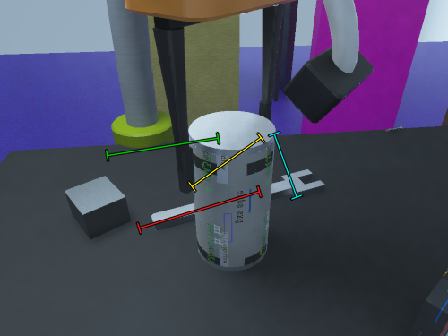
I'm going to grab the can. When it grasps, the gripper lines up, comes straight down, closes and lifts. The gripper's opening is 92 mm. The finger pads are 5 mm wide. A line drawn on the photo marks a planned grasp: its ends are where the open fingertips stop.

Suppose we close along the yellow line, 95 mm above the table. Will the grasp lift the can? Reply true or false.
true
